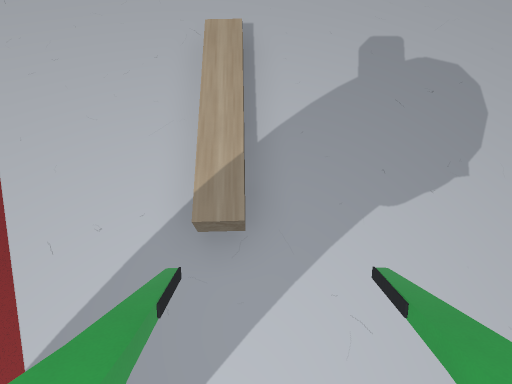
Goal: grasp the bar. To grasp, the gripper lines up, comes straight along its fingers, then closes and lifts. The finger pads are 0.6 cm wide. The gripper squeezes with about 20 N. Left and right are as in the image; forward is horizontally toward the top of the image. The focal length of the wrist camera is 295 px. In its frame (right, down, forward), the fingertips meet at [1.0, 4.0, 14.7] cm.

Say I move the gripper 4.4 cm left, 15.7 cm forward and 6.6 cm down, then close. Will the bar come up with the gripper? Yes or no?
Yes

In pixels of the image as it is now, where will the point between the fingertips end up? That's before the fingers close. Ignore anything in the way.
[219, 110]

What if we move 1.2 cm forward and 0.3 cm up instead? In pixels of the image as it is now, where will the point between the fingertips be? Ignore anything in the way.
[276, 247]

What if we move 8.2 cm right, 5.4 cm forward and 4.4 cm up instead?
[465, 130]

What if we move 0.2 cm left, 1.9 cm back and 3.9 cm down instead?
[269, 317]

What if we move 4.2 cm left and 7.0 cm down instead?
[212, 288]
